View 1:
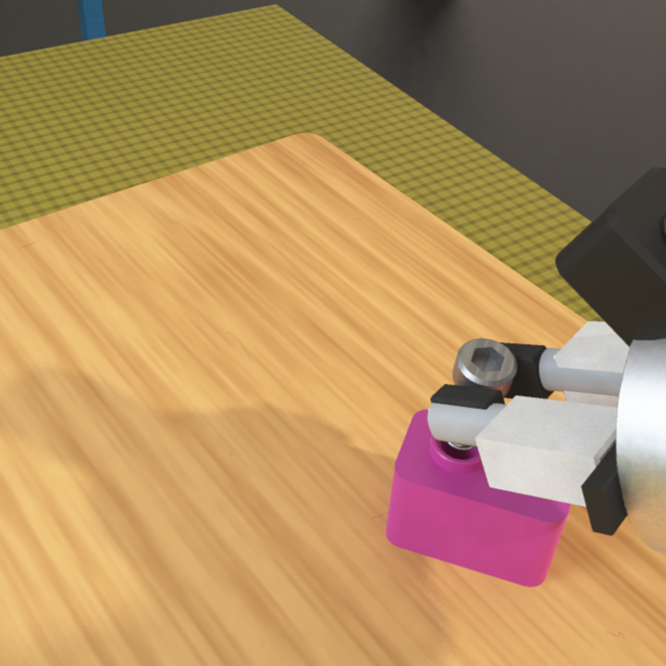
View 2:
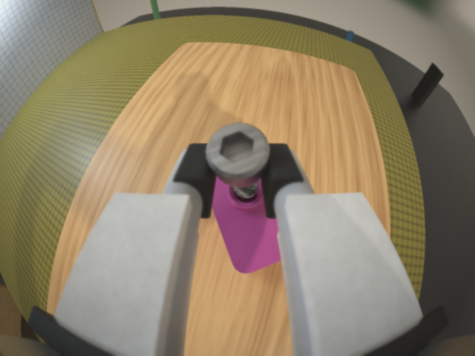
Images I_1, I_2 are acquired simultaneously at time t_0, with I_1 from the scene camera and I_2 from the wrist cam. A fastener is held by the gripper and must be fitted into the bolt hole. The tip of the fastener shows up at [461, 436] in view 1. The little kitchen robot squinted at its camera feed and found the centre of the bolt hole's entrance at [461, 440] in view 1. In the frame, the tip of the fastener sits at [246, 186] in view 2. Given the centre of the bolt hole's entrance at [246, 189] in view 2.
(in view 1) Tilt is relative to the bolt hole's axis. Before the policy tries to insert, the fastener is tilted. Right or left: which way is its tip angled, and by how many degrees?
Left, 4 degrees

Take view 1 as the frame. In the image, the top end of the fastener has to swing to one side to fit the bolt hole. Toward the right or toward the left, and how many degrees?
Toward the left, 4°

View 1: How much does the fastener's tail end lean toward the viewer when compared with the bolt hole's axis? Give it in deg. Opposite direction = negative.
+9
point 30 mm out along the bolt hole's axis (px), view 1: [474, 377]
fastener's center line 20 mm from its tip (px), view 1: [472, 402]
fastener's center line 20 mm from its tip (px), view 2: [243, 173]
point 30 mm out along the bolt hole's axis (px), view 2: [249, 157]
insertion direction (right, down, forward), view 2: [0.00, 0.45, 0.89]
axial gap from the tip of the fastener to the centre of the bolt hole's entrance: 2.2 mm
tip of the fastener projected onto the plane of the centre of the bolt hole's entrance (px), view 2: [246, 188]
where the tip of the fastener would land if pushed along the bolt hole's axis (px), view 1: [460, 440]

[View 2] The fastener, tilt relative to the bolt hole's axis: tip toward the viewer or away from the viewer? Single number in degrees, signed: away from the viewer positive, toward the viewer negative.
+8

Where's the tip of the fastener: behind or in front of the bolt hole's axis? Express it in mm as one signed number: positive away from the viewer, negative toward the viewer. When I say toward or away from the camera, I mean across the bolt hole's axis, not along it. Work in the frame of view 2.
+0.3
